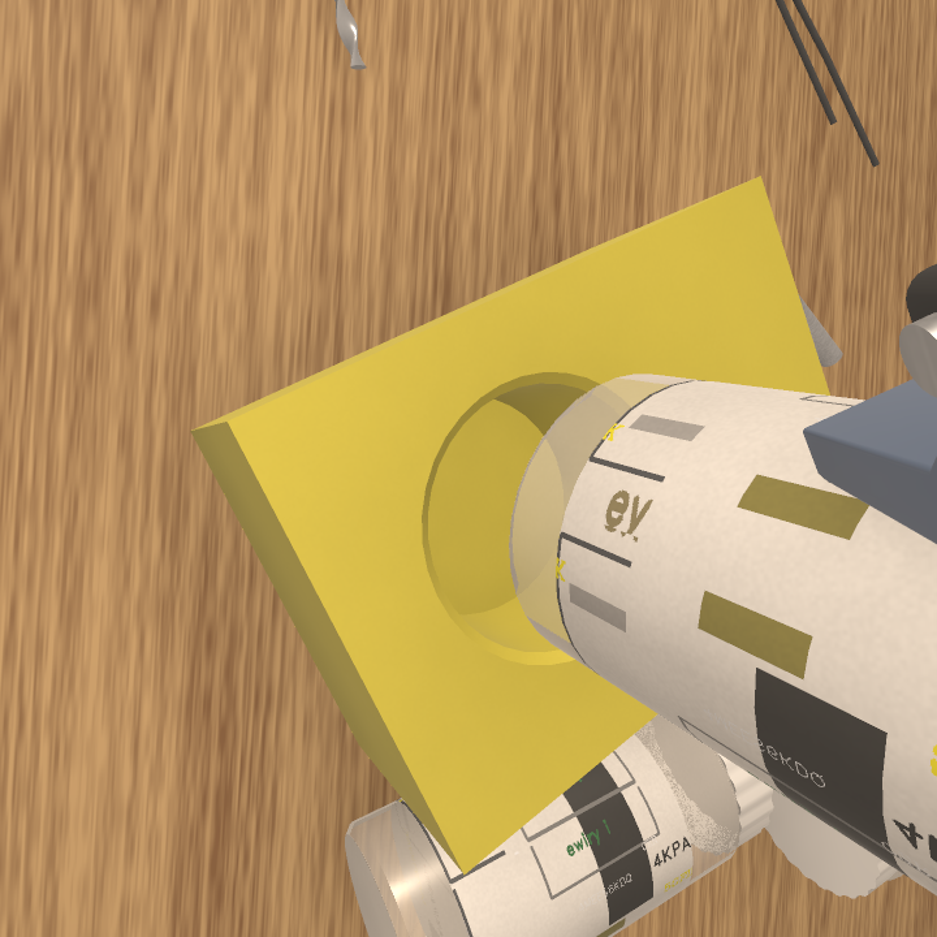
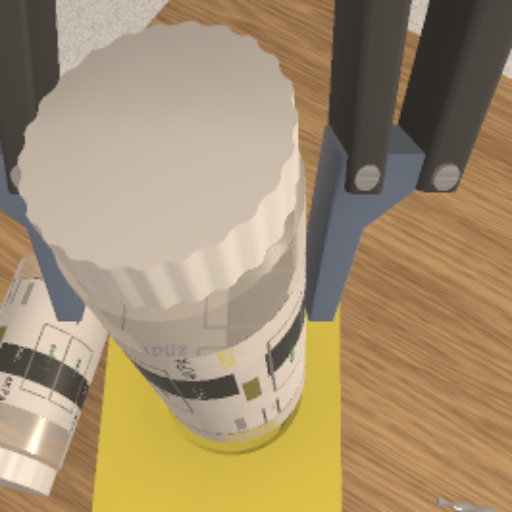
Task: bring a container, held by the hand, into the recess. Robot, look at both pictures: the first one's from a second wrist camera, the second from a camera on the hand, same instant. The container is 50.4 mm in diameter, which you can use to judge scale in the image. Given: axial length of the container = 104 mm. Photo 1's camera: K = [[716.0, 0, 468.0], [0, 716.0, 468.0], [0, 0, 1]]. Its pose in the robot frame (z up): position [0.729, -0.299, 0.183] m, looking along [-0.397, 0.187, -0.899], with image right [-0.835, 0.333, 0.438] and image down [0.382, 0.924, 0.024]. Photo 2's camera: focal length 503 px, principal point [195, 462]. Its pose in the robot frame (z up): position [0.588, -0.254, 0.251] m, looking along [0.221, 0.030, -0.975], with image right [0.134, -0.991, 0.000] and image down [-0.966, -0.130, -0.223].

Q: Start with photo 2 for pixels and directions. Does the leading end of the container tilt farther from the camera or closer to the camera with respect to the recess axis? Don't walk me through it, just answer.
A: farther
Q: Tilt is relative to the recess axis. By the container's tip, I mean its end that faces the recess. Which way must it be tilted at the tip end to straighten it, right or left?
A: left
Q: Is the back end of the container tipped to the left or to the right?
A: left
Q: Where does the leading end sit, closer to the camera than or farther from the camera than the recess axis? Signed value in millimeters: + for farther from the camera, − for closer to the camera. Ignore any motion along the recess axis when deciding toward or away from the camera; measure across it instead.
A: -3
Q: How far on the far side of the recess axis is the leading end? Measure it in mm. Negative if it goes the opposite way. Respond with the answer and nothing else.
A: -3
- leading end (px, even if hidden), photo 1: [620, 516]
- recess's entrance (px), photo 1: [557, 518]
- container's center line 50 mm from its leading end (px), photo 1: [915, 624]
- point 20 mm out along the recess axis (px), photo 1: [622, 529]
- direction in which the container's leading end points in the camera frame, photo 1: [-0.52, -0.20, 0.83]
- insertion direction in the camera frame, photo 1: [-0.44, -0.02, 0.90]
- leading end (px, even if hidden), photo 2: [233, 377]
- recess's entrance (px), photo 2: [230, 384]
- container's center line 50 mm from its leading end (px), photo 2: [208, 306]
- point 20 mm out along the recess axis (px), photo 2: [233, 363]
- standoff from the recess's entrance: 16 mm
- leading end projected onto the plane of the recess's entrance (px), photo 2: [230, 392]
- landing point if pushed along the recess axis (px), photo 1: [569, 509]
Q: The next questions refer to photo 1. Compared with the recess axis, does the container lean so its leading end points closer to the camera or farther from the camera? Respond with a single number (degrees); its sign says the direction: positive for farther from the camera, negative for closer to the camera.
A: -8
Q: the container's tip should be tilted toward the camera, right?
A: no
